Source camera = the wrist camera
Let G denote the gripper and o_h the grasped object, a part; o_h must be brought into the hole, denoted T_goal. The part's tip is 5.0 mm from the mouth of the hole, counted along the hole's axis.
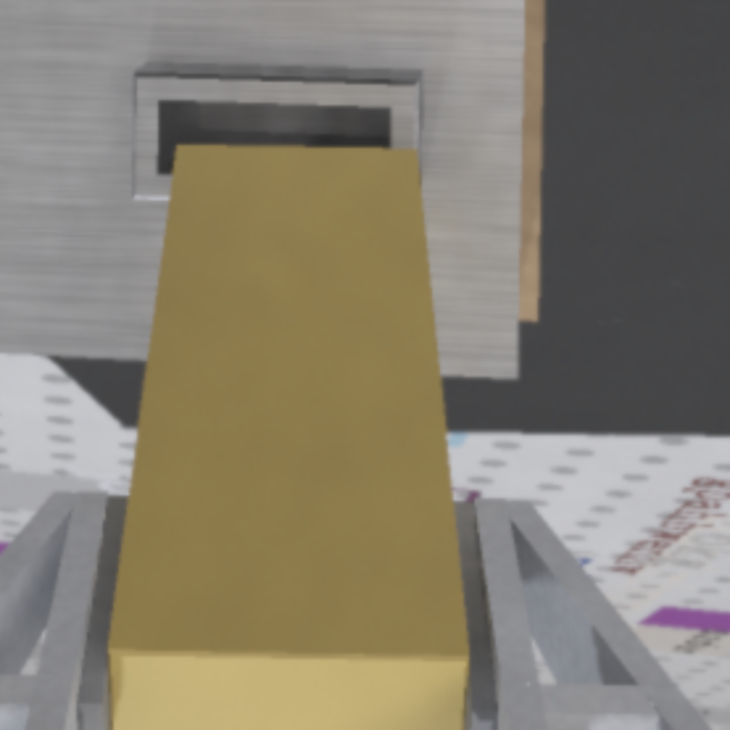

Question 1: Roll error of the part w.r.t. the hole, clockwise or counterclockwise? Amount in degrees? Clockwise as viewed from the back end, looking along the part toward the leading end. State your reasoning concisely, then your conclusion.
Across its leading end, its midline runs from (177, 175) to (415, 180)
Matched to the hole, that would run from (177, 178) to (415, 177)
So it's rolled about 1° clockwise
So: 1° clockwise
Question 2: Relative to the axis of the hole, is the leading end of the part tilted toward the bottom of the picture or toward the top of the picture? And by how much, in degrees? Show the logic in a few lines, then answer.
Leading end at (296, 178)
50 mm back along its center line: (289, 618)
If it were straight, that would be at (194, 353)
The difference has a component of 280.8 px toward the bottom of the picture
At about 17.08 px/mm, that's 280.8 / 17.08 = 16.4 mm
Its back end leans asin(16.4 / 50) = 19° that way, so its leading end points toward the top of the picture
So: 19° up
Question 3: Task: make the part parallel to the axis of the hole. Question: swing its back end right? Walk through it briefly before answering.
Leading end at (296, 178)
50 mm back along its center line: (289, 618)
If it were straight, that would be at (194, 353)
The difference has a component of 86.6 px right
At about 17.2 px/mm, that's 86.6 / 17.2 = 5.0 mm
Its back end leans asin(5.0 / 50) = 6° that way, so its leading end points left
So: No
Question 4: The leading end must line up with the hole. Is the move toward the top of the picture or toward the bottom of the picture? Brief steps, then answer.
Leading end at (296, 178), hole at (273, 141)
Gap along the axis ≈ 5.0 mm
Pushed straight in, it lands at (303, 166)
Its miss has a component of 24.5 px toward the bottom of the picture
Scale that way ≈ 11.5 px/mm
Offset = 24.5 / 11.5 = 2.1 mm
So: Up
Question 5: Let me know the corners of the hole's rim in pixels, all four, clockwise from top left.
(158, 99), (391, 107), (390, 183), (157, 174)
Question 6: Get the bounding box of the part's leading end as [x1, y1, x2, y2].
[176, 143, 417, 211]
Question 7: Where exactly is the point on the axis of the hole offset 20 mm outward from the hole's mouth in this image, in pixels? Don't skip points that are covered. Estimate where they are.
(239, 188)
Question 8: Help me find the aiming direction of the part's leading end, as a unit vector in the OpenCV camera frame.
[0.01, -0.37, 0.93]
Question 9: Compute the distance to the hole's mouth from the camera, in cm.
16.1 cm
